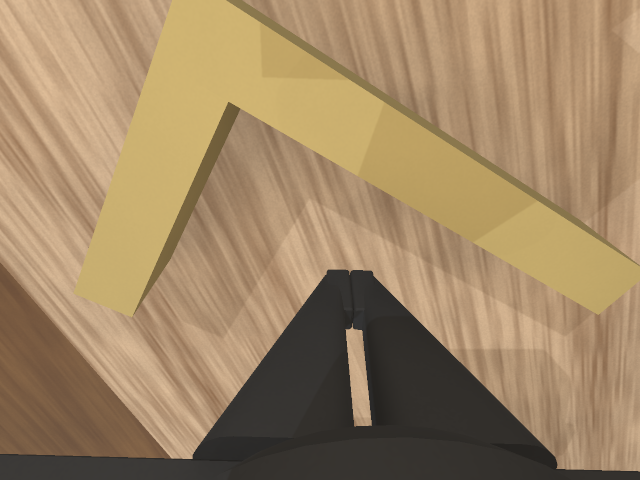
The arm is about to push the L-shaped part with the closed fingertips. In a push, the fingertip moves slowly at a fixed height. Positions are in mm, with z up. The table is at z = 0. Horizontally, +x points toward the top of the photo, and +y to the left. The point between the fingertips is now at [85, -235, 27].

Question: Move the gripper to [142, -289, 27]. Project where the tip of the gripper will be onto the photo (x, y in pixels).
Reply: [585, 78]

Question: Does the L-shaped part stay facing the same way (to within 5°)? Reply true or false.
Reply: false
